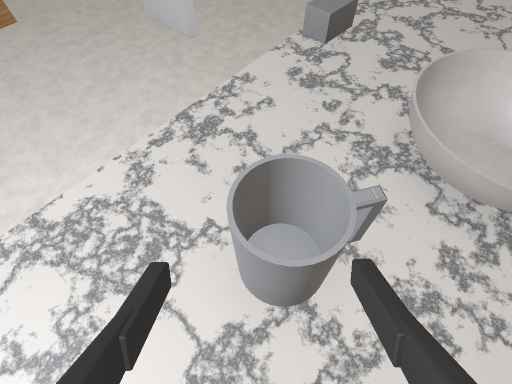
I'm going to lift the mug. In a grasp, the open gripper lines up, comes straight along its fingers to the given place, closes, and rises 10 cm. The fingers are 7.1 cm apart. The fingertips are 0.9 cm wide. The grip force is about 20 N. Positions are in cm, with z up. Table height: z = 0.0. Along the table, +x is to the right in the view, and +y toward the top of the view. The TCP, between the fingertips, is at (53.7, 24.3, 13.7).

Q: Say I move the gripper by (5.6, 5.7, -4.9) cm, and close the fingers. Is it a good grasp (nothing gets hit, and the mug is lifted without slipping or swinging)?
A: Yes
